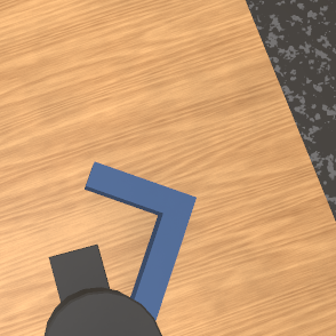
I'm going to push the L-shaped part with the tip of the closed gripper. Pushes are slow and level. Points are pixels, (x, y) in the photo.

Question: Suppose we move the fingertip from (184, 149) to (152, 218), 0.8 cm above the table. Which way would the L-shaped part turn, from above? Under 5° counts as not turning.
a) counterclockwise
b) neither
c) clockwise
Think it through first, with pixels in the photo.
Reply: In the photo, it goes mostly down.
The center of mass is at (147, 231).
The push's line passes through the center of mass.
Pushing down, through the center of mass, slides it with almost no turn.
Answer: b
